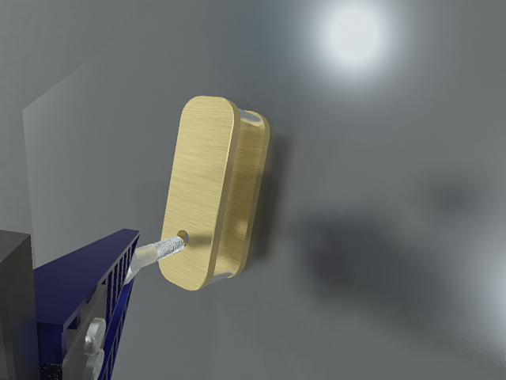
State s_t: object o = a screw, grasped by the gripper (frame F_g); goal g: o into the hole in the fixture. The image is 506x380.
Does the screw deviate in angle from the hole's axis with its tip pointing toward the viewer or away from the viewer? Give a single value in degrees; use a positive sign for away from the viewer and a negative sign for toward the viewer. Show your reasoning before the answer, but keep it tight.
Tip at (177, 244)
30 mm back along its center line: (142, 256)
If it were straight, that would be at (124, 253)
The difference has a component of 14.3 px toward the viewer
At about 1.61 px/mm, that's 14.3 / 1.61 = 8.9 mm
Its tail end leans asin(8.9 / 30) = 17° that way, so its tip points away from the viewer
Answer: 17
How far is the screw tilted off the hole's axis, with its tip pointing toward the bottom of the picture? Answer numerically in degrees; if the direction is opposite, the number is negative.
-5
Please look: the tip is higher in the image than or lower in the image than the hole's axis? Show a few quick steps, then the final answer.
Tip at (177, 244), hole at (182, 238)
Gap along the axis ≈ 4.7 mm
Pushed straight in, it lands at (184, 242)
Its miss has a component of 4.7 px toward the bottom of the picture
Scale that way ≈ 1.99 px/mm
Offset = 4.7 / 1.99 = 2.4 mm
Answer: lower
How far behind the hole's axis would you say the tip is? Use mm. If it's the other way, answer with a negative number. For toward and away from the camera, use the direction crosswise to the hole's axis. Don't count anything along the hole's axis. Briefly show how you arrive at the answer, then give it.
Tip at (177, 244), hole at (182, 238)
Gap along the axis ≈ 4.7 mm
Pushed straight in, it lands at (184, 242)
Its miss has a component of 0.9 px toward the viewer
Scale that way ≈ 1.45 px/mm
Offset = 0.9 / 1.45 = 0.6 mm
Answer: -0.6
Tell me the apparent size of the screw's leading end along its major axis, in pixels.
16
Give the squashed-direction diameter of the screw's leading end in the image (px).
14
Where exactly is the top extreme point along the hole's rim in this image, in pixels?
(181, 229)
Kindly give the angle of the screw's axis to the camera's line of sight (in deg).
29
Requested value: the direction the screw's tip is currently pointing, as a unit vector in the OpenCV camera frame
[0.23, 0.00, 0.97]
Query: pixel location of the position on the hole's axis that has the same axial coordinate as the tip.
(175, 239)
